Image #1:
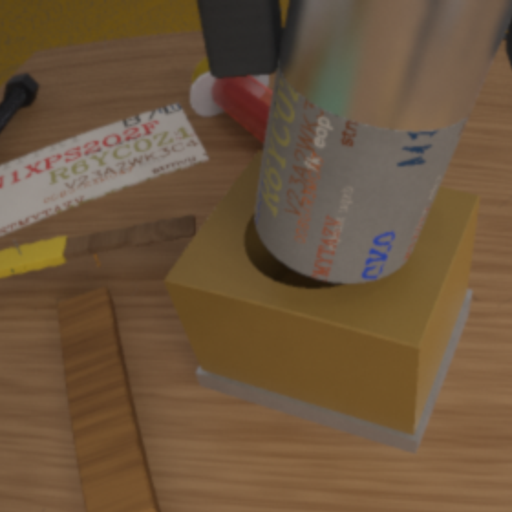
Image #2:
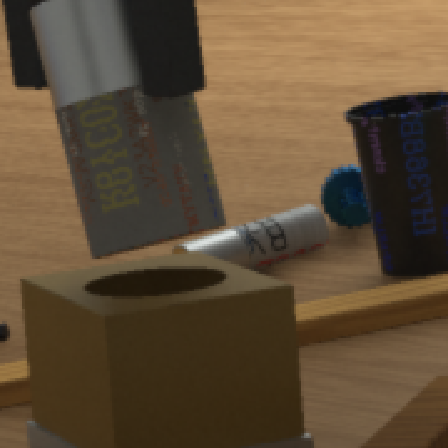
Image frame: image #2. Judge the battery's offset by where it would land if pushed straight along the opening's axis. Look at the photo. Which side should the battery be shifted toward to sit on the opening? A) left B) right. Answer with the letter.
A
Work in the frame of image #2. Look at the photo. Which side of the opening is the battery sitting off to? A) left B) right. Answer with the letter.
B
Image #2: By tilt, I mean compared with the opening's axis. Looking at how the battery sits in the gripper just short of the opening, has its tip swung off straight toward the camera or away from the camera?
Its tip has swung 11° toward the camera.
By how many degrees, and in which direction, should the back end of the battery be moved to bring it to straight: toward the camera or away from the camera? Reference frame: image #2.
11°, toward the camera
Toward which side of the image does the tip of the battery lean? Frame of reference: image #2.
Right
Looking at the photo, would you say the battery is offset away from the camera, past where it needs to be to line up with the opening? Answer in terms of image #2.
Yes
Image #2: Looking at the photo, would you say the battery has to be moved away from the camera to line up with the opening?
No
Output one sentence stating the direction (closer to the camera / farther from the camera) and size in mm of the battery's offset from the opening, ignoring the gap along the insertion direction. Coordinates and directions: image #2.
The battery is 7.0 mm farther from the camera.
